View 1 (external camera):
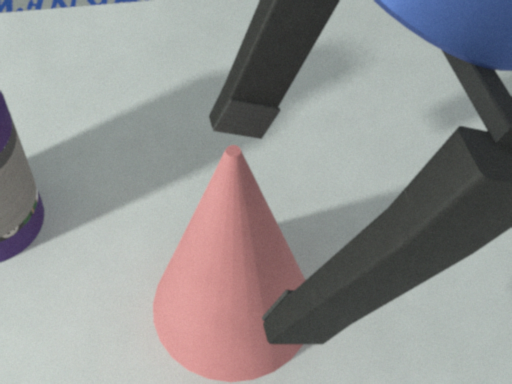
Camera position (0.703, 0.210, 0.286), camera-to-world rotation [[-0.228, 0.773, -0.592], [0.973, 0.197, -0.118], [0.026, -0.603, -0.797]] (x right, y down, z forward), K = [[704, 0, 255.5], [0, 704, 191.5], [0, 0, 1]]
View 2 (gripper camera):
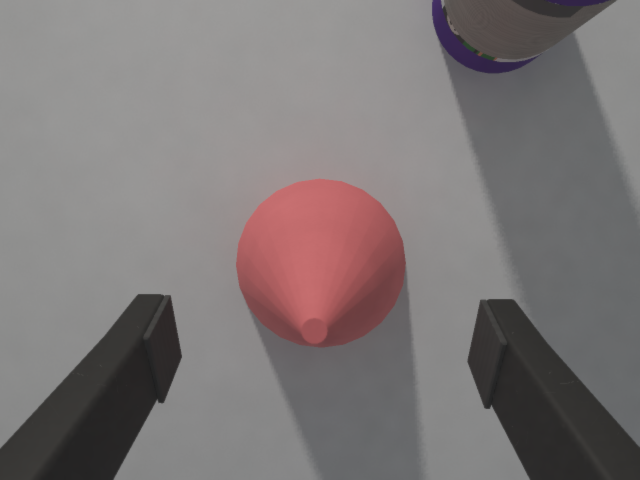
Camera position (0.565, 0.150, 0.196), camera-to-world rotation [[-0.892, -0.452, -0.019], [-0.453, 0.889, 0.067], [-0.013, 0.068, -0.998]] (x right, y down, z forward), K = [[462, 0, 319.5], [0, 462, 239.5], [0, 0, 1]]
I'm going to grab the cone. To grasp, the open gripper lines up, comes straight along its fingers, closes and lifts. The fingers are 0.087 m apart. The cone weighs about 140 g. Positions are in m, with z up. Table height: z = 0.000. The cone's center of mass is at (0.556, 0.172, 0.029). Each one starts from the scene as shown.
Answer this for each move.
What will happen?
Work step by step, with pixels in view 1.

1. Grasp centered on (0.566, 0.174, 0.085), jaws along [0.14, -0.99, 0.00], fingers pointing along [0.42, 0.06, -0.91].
Open fingertips: (108, 205) and (356, 227)
Their height above the table: 0.085 m
Way in: clear.
The fingers overlap it by 0.026 m from their tips.
Width at the pads: 0.021 m
Once gripped, the pads press on it about 15° from head-on.
Weight: about 140 g
Center of mass: (233, 272)
The pads can hold that.
Answer: It's held firmly, and lifts cleanly.

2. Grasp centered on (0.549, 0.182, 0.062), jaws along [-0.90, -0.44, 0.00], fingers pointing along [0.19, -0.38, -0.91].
Open fingertips: (237, 135) and (289, 318)
Their height above the table: 0.062 m
Way in: clear.
The fingers overlap it by 0.020 m from their tips.
Width at the pads: 0.029 m
Once gripped, the pads press on it about 20° from head-on.
Weight: about 140 g
Center of mass: (233, 272)
The pads can hold that.
Answer: It's held firmly, and lifts cleanly.

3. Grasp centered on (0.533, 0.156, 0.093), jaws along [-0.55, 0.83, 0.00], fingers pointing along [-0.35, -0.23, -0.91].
Open fingertips: (89, 153) and (313, 96)
Their height above the table: 0.093 m
Way in: clear.
Between the pads: nothing. They close 0.005 m to the side of it.
Answer: The fingers miss it, and close on air.

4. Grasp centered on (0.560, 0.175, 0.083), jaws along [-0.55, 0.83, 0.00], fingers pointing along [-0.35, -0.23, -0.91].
Open fingertips: (115, 240) and (347, 174)
Their height above the table: 0.083 m
Way in: clear.
The fingers overlap it by 0.020 m from their tips.
Width at the pads: 0.018 m
Once gripped, the pads press on it about 20° from head-on.
Weight: about 140 g
Center of mass: (233, 272)
The pads can hold that.
Answer: It's held firmly, and lifts cleanly.

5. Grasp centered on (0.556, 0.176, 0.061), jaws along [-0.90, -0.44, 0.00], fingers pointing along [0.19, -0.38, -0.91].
Open fingertips: (221, 148) and (269, 334)
Their height above the table: 0.061 m
Way in: clear.
The fingers overlap it by 0.032 m from their tips.
Width at the pads: 0.033 m
Once gripped, the pads press on it about 20° from head-on.
Weight: about 140 g
Center of mass: (233, 272)
The pads can hold that.
Answer: It's held firmly, and lifts cleanly.

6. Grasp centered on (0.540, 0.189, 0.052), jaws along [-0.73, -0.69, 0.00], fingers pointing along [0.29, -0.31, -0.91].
Open fingertips: (231, 146) and (344, 301)
Their height above the table: 0.052 m
Way in: clear.
The fingers overlap it by 0.007 m from their tips.
They meet a corner or a slope.
That's too steep for friction to hold.
Answer: It slips out as the fingers close.
